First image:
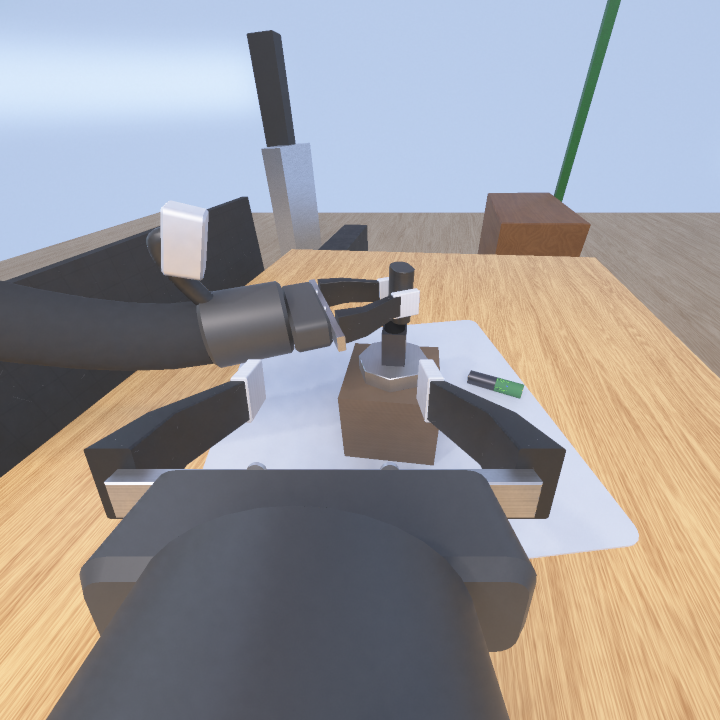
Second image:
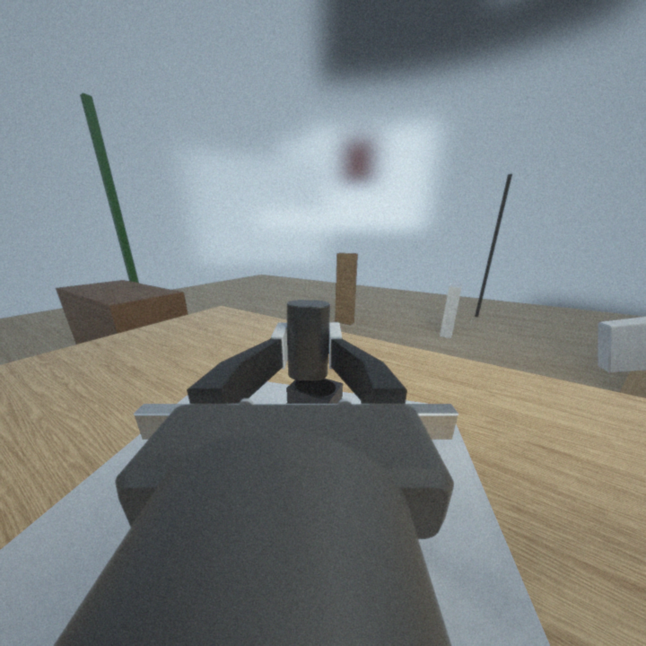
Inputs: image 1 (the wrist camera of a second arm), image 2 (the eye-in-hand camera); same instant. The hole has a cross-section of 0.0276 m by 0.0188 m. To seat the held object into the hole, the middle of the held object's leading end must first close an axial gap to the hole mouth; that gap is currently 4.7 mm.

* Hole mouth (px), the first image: (394, 326)
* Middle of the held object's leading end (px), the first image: (398, 317)
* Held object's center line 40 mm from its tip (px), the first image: (401, 276)
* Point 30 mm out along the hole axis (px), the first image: (395, 295)
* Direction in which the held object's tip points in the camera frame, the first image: [0.02, 0.80, 0.60]
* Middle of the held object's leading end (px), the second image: (307, 374)
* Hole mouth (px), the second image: (315, 385)
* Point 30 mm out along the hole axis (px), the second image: (315, 343)
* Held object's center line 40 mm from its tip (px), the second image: (308, 316)
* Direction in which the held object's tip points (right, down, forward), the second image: [-0.03, 0.95, 0.32]
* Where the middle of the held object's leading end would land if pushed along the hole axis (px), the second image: (307, 380)
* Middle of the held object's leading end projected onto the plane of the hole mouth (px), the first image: (398, 322)

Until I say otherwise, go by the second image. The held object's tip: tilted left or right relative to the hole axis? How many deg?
Left, 1°

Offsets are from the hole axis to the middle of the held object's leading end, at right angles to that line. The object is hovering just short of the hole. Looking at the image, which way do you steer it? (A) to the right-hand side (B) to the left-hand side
A

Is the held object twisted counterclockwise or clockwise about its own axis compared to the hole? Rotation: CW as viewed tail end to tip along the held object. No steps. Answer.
Counterclockwise

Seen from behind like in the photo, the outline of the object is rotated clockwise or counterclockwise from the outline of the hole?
counterclockwise

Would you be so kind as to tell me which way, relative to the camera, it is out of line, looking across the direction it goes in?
Away from the camera

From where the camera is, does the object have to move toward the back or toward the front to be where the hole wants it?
front

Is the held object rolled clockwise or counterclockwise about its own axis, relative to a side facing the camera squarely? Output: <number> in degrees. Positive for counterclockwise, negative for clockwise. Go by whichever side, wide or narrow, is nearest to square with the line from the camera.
-3
